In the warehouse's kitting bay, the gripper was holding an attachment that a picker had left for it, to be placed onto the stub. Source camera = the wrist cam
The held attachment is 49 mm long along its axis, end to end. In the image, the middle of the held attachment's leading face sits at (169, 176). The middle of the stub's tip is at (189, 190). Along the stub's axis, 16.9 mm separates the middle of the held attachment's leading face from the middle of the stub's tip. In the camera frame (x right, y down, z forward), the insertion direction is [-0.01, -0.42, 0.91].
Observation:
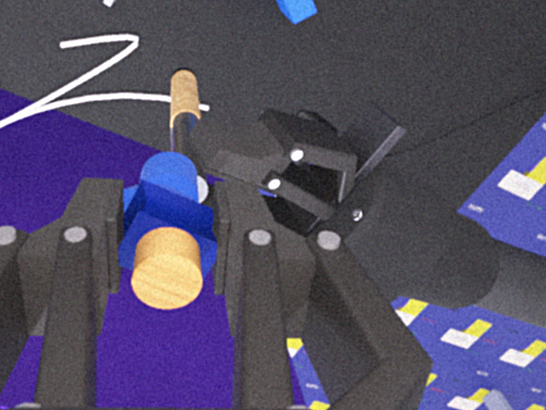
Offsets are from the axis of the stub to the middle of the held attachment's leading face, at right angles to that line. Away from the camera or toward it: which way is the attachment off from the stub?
toward

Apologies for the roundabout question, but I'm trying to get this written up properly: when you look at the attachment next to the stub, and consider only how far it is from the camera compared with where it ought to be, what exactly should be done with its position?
Move it farther from the camera
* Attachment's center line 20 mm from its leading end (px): (168, 211)
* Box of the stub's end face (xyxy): [170, 174, 207, 205]
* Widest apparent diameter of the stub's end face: 37 px
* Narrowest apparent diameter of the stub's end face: 32 px
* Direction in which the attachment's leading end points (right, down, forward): [-0.01, -0.42, 0.91]
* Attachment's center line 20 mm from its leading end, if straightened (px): (168, 211)
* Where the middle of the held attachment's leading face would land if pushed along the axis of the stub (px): (169, 152)
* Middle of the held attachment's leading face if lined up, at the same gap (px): (190, 216)
